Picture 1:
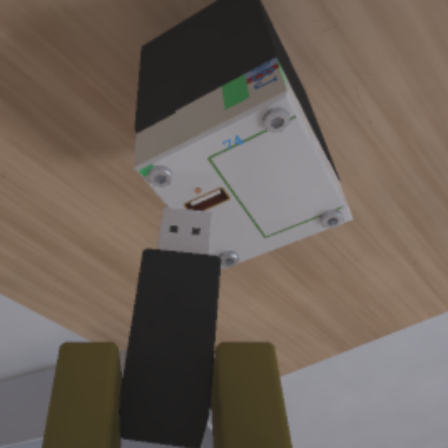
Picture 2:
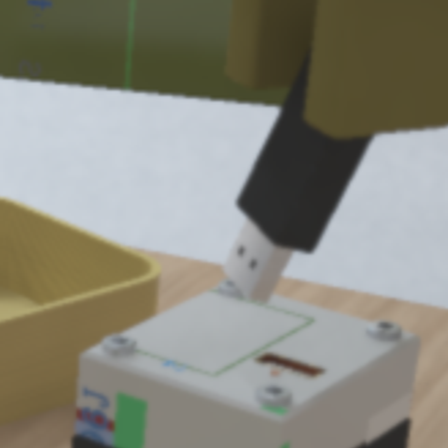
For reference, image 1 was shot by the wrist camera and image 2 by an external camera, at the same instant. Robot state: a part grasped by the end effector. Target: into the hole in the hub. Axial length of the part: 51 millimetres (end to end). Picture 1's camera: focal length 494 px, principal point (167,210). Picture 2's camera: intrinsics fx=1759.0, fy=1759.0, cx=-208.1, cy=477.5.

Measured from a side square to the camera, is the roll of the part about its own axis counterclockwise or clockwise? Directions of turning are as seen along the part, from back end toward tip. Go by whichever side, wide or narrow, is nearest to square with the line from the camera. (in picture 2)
Counterclockwise

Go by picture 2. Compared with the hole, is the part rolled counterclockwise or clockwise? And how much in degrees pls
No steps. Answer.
Clockwise, 32.1°

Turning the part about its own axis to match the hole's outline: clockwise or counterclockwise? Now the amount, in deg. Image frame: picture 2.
Counterclockwise, 32.1°

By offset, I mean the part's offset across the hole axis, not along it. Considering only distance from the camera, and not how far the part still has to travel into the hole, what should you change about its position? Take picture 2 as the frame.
Move it farther from the camera
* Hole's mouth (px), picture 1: (206,201)
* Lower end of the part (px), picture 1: (187,213)
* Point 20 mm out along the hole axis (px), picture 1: (211,252)
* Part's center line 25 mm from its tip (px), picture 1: (175,312)
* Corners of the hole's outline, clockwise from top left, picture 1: (184,204), (221,187), (229,198), (192,214)
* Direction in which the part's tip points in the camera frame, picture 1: [0.12, -0.88, 0.46]
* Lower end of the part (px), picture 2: (243,286)
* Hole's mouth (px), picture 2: (289,365)
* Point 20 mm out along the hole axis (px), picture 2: (301,269)
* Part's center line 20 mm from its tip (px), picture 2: (292,190)
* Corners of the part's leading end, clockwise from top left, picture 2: (220,269), (240,274), (267,304), (247,300)
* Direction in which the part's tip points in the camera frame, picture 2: [-0.31, 0.82, 0.48]
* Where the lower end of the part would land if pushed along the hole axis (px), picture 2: (233,388)
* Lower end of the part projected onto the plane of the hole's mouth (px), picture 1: (184,161)

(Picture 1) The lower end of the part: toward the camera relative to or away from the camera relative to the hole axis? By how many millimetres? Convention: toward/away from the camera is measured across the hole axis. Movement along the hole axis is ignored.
Toward, 15.8 mm
